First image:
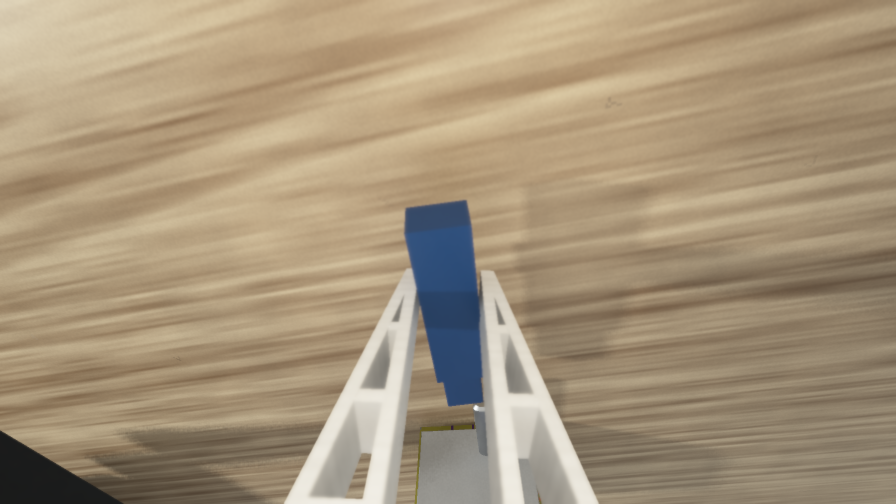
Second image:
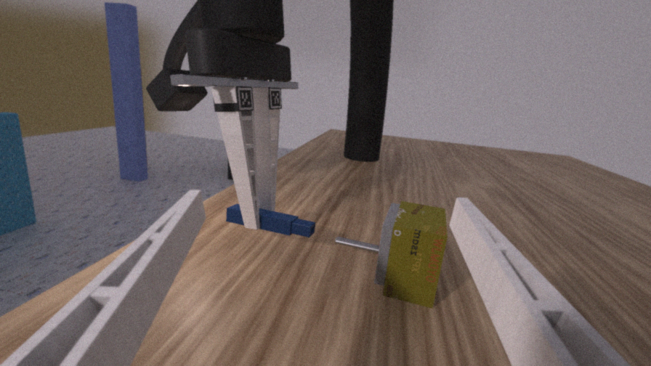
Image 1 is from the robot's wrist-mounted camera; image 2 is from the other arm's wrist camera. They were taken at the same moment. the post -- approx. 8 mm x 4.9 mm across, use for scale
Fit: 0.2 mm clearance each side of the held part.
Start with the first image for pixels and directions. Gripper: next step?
Twist the held part 4° clockwise, as seen from its rear end. Shift the held part 6.0 mm to the right and 6.3 mm away from the viewer. Then guide it straight on.
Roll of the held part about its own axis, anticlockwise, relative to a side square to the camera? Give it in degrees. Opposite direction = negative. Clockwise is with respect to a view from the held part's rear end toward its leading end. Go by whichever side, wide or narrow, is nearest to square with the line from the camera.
-3
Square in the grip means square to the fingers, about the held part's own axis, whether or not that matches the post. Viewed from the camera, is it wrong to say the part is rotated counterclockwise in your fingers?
No
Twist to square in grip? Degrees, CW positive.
+5°
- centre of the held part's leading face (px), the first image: (464, 393)
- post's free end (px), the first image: (482, 404)
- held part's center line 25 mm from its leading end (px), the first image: (457, 347)
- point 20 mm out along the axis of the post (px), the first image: (478, 373)
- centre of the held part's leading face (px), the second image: (312, 229)
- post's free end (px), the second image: (335, 239)
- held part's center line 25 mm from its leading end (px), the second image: (284, 223)
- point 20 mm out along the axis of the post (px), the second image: (312, 234)
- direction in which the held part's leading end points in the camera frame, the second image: [0.95, 0.17, -0.27]
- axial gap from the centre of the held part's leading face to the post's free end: 18.3 mm
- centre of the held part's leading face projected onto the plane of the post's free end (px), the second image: (334, 234)
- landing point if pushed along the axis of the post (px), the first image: (469, 420)
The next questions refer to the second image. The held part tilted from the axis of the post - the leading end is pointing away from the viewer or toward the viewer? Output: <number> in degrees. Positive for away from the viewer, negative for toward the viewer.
0
